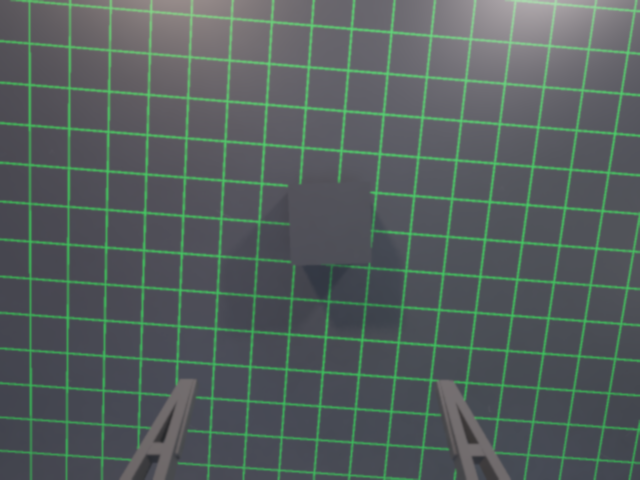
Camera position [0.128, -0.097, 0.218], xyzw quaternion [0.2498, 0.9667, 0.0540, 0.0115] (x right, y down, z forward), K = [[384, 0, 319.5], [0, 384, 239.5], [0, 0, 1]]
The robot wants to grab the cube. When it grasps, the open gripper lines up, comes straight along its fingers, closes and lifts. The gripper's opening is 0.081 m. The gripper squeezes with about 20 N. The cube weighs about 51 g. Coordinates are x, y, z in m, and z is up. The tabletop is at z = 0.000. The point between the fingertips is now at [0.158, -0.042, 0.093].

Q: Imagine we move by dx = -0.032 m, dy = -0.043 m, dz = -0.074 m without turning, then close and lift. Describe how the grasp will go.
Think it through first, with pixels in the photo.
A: Open fingertips: [251, 215] and [408, 216]
Their height above the table: 0.019 m
Way in: clear.
The fingers overlap it by 0.025 m from their tips.
Width at the pads: 0.038 m
Once gripped, the pads press on it head-on.
Weight: about 51 g
Center of mass: [329, 221]
The pads can hold that.
Answer: It's held firmly, and lifts cleanly.
